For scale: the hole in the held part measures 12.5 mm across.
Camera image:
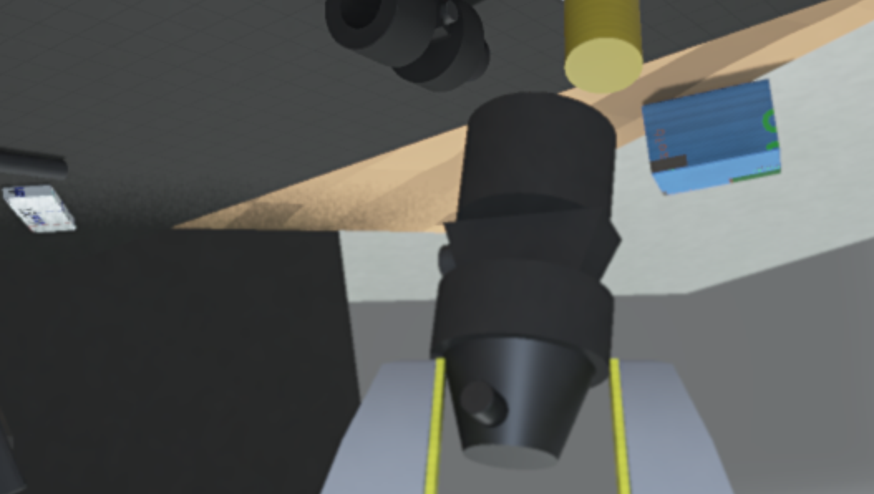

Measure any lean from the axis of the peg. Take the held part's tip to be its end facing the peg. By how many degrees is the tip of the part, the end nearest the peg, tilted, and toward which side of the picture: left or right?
6° to the right
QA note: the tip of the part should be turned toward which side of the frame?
Left
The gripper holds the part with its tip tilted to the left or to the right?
The tip is tilted to the right.
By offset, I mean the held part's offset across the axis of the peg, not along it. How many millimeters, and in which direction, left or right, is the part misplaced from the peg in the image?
10 mm, left
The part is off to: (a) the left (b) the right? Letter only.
a
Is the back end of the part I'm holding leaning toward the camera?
No.
